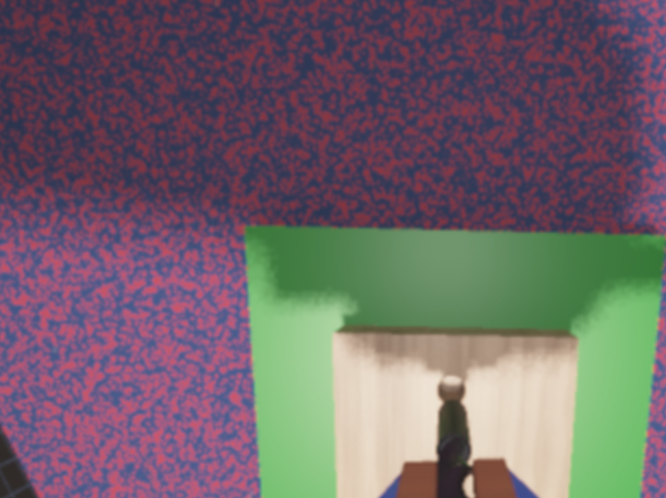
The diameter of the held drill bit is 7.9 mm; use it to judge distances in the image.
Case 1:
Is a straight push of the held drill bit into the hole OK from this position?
Yes. It's lined up and straight, so slide it straight in.
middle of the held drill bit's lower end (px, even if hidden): [452, 413]
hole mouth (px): [451, 390]
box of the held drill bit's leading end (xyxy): [440, 401, 464, 424]
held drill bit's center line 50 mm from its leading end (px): [454, 471]
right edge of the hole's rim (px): [465, 390]

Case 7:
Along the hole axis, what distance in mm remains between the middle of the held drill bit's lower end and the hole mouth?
Can't tell exactly from nearly end-on: roughly 20 to 43 mm. A side view would help.
